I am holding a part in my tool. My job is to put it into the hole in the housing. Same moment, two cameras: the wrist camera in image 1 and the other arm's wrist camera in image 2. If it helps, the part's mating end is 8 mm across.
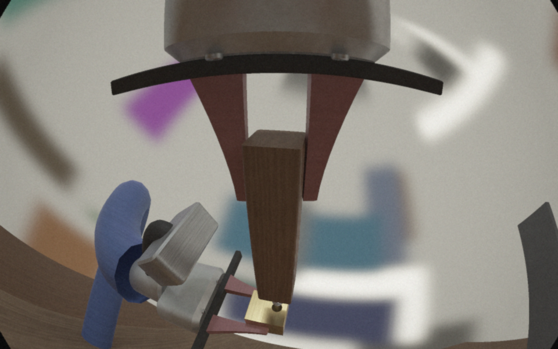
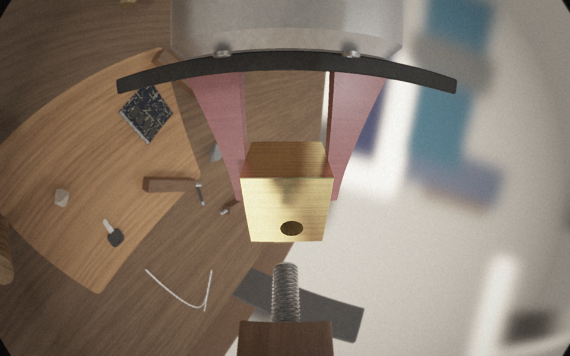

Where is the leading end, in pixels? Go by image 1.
(277, 301)
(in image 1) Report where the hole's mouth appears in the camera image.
(276, 307)
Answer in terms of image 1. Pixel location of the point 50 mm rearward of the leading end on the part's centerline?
(277, 263)
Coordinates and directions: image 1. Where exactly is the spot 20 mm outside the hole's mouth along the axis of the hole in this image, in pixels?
(276, 296)
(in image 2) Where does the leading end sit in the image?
(285, 267)
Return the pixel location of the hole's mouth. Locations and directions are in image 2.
(291, 228)
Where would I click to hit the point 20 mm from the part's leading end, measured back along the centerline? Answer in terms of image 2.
(285, 327)
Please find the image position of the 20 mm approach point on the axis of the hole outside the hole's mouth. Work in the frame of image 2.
(292, 277)
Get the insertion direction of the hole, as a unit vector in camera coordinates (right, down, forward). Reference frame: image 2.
[0.00, -0.57, 0.82]
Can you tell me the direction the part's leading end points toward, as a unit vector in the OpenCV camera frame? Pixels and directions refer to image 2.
[0.00, -0.57, 0.82]
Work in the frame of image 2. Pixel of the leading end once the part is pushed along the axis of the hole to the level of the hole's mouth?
(285, 230)
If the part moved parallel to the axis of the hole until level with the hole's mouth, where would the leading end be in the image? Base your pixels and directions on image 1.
(277, 309)
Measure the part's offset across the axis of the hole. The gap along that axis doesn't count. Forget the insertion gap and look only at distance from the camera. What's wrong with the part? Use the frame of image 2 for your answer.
Too far from the camera.
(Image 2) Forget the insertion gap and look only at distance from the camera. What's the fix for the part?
Move it toward the camera.
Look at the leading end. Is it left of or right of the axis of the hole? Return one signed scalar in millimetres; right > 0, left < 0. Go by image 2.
-2.2
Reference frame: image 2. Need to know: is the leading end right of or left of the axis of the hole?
Left
